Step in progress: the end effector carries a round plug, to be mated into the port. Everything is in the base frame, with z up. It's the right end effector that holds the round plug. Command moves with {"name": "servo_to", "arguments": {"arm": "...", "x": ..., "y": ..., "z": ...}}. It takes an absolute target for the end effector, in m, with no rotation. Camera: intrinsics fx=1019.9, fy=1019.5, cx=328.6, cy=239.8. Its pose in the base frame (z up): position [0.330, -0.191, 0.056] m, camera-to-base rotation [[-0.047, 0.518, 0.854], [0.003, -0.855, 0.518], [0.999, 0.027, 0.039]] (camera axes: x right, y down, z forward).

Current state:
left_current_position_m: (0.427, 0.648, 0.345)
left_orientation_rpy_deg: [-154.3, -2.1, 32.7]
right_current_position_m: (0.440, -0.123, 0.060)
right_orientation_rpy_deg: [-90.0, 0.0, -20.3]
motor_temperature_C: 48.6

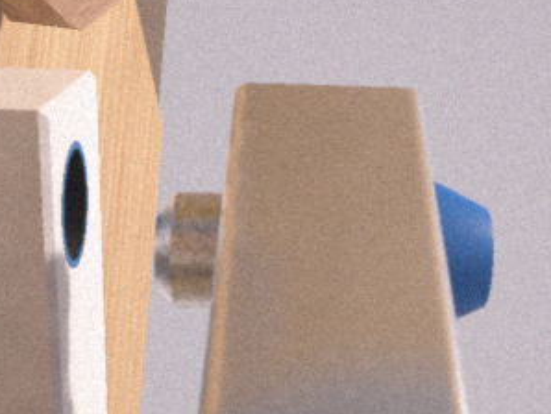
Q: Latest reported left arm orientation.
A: [-154.3, -2.1, 32.7]

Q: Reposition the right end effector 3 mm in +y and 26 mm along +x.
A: {"name": "servo_to", "arguments": {"arm": "right", "x": 0.466, "y": -0.120, "z": 0.060}}
